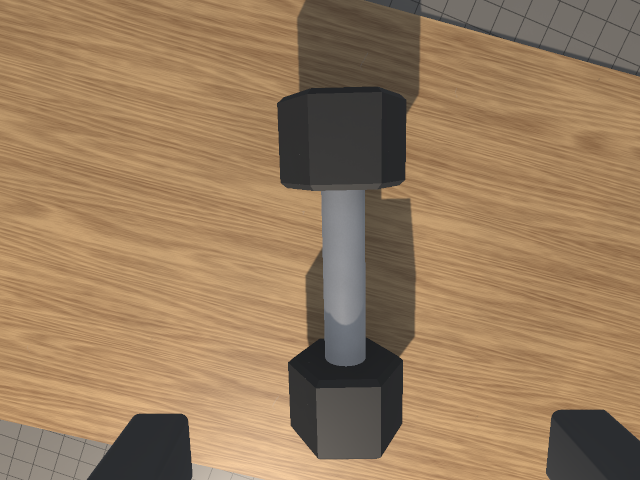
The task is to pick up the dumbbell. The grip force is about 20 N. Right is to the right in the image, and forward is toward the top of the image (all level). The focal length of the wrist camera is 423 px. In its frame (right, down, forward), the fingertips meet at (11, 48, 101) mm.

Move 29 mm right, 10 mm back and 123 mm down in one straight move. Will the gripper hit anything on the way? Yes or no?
No

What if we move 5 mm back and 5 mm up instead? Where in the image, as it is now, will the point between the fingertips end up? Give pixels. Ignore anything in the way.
(367, 476)

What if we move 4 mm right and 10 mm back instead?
(385, 479)
